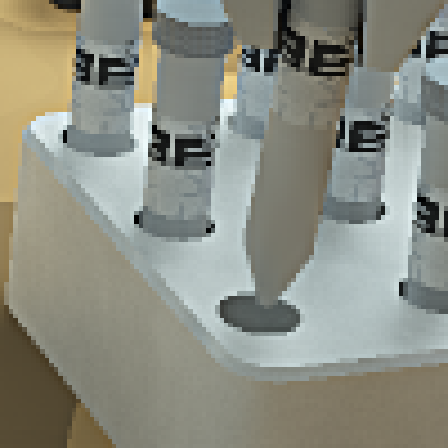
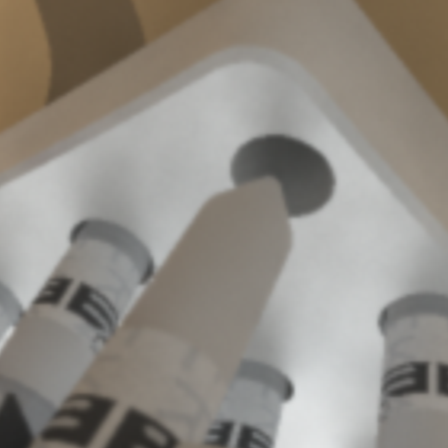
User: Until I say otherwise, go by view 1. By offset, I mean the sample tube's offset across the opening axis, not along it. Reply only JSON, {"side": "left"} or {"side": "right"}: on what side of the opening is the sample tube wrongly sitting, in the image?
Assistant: {"side": "right"}
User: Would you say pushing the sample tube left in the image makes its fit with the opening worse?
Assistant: No
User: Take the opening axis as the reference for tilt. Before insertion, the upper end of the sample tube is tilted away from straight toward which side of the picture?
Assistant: Right
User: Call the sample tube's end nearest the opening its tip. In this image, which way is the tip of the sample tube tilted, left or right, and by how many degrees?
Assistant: Left, 5 degrees
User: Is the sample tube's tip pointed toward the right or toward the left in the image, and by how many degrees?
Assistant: Toward the left, 5°
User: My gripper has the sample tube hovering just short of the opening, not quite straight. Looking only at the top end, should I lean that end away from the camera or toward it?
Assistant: Away from the camera.
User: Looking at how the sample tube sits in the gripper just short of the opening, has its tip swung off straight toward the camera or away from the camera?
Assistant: Its tip has swung 4° away from the camera.
